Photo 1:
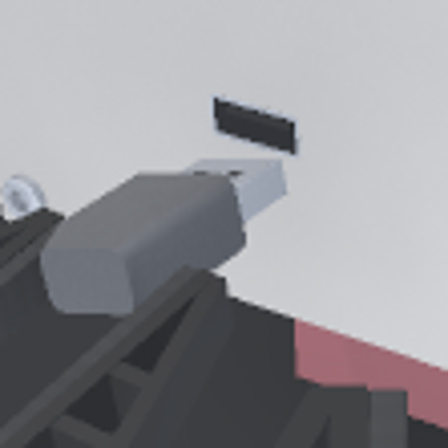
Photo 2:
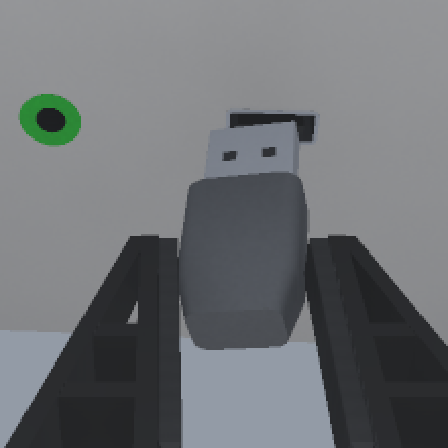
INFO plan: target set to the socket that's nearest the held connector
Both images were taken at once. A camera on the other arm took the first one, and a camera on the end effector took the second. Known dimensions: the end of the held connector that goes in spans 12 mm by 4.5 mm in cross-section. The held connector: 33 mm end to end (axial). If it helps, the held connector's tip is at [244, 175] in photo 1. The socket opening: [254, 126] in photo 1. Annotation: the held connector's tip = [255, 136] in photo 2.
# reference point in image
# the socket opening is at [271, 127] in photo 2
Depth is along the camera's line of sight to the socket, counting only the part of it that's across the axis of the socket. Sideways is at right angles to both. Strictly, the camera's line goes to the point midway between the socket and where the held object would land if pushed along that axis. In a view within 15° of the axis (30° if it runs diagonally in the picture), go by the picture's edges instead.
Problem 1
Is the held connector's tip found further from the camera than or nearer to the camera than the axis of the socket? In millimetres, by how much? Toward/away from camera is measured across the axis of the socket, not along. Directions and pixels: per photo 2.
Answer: 3.1 mm nearer
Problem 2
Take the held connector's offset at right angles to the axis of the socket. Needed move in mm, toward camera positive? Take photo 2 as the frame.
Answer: -3.1 mm
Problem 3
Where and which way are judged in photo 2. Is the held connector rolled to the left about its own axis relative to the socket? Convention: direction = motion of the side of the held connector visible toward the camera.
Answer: Yes
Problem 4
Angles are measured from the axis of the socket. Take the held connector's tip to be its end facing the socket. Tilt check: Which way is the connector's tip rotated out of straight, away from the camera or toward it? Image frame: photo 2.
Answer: The tip is rotated 7.0° toward the camera.
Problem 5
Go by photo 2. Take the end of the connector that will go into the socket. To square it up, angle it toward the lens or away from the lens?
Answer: Away from the lens
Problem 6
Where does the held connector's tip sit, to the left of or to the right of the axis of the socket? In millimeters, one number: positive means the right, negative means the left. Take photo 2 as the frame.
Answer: -2.4
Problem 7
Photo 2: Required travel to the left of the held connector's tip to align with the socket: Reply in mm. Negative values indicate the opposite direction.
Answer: -2.4
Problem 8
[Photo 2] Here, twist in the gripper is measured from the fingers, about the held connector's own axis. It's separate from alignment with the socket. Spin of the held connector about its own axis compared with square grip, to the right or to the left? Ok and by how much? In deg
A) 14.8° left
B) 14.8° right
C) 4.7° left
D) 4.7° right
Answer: A
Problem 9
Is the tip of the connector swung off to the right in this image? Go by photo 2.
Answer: Yes.
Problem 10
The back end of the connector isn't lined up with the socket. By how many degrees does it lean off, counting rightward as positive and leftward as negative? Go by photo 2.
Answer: -4.4°
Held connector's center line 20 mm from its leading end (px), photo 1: [153, 236]
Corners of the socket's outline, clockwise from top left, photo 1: [213, 97], [294, 121], [296, 155], [216, 131]
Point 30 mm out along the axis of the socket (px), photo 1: [105, 240]
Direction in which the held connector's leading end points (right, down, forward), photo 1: [0.46, -0.46, 0.76]
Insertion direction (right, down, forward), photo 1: [0.52, -0.55, 0.66]
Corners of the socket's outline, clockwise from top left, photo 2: [230, 112], [315, 114], [312, 141], [228, 138]
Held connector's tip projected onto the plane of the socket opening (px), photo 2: [254, 109]
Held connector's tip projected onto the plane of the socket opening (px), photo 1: [273, 152]
